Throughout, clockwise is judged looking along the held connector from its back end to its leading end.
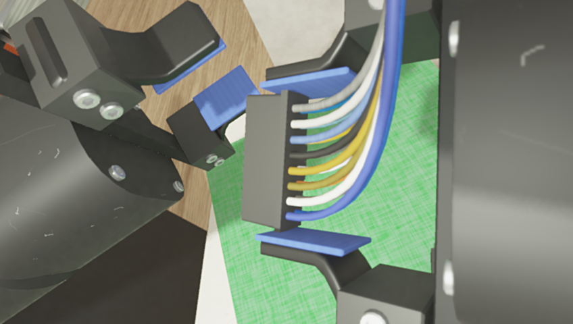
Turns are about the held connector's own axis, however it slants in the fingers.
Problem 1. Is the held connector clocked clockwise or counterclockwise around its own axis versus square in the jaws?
counterclockwise
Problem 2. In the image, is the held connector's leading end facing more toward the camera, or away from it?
away
